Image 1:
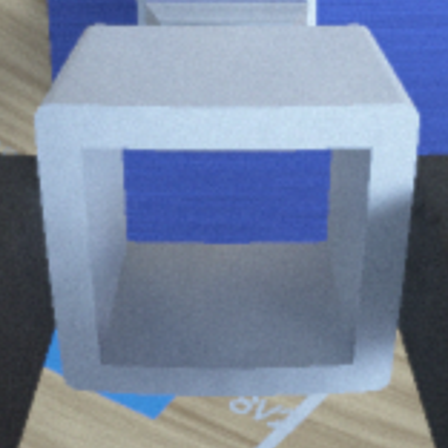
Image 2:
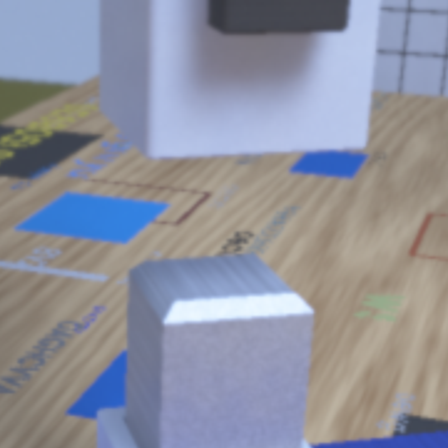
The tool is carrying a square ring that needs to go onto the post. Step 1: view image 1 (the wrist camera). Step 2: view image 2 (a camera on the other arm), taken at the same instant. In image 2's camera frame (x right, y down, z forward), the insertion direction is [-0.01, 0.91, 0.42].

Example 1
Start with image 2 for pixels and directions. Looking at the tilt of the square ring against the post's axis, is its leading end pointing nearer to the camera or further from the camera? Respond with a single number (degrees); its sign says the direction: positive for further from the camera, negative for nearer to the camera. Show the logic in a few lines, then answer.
If it were straight, the square ring would be seen about 77° from end-on
It's seen about 77° from end-on
Its back end leans 77 - 77 = 0°
=> 0

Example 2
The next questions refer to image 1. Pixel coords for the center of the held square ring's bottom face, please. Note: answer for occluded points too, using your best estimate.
(226,156)

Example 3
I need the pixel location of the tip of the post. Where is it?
(226,85)

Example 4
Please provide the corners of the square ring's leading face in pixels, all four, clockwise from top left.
(82,23), (371,23), (355,265), (97,265)

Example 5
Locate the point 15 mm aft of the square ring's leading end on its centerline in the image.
(226,234)

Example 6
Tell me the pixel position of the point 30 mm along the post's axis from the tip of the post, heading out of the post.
(226,203)

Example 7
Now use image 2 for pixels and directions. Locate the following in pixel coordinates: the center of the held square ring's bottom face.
(224,128)

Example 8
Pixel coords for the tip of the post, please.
(217,276)

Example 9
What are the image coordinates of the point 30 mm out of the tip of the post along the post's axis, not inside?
(229,50)

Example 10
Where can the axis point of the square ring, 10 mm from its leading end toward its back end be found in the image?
(228,48)

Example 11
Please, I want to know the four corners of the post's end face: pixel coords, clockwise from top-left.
(145,260), (255,253), (295,293), (175,301)

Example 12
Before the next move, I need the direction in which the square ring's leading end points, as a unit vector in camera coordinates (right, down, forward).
[-0.01, 0.91, 0.42]

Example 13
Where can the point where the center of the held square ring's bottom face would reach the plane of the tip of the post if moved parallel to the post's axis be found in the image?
(217,276)

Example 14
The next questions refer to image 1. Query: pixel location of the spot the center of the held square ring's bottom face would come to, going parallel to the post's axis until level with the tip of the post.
(226,85)
